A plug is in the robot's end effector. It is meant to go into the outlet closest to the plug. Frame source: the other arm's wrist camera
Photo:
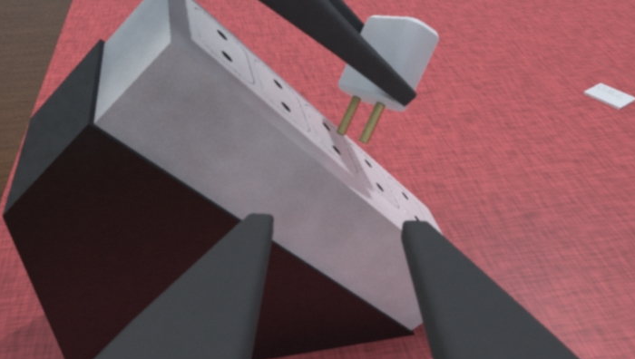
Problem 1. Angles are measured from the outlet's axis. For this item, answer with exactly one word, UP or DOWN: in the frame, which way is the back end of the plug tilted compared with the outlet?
UP
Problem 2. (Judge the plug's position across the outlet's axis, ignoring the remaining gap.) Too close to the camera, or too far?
Too far.
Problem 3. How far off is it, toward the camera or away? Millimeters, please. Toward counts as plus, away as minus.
-4.0 mm
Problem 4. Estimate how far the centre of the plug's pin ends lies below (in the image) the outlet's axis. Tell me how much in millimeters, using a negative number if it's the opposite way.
6.0
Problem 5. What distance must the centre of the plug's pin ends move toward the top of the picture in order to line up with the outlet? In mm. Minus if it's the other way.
6.0
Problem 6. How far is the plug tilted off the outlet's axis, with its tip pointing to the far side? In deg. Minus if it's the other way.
-14
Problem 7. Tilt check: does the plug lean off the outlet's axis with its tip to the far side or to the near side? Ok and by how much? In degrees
Near side, 14°
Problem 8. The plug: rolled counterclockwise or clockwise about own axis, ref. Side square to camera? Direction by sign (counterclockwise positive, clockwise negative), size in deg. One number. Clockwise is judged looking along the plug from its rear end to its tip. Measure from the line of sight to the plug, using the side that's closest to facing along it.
35
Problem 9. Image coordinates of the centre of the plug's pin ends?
(351, 138)
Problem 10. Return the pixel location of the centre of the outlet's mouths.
(331, 138)
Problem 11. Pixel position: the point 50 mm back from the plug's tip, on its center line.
(399, 34)
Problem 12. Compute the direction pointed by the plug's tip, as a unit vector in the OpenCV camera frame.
[-0.42, 0.90, 0.09]
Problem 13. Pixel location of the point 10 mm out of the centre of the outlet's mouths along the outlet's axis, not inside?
(348, 123)
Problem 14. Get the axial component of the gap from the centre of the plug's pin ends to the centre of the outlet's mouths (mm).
5.8 mm
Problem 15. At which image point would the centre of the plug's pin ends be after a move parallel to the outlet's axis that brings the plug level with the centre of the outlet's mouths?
(341, 146)
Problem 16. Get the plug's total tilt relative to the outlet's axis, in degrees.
28°
